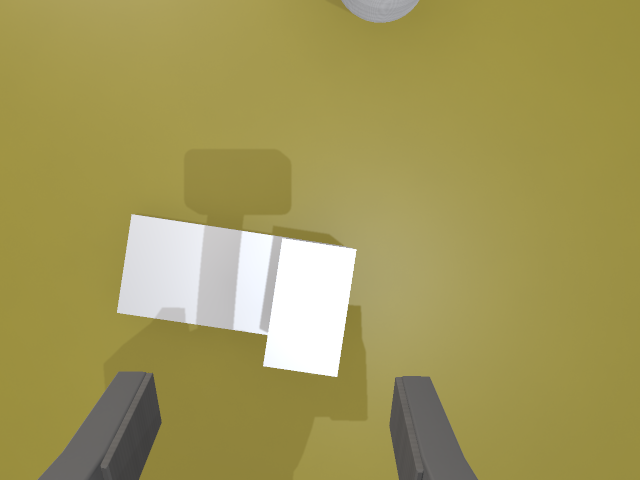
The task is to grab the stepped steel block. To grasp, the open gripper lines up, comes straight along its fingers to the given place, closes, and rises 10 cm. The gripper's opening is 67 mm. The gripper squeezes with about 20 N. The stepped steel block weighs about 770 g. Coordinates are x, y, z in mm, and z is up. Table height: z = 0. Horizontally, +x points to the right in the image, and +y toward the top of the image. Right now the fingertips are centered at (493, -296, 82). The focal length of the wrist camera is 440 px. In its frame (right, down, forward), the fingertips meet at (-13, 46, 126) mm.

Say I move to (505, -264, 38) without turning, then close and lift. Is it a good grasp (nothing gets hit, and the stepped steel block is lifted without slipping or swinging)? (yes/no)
yes
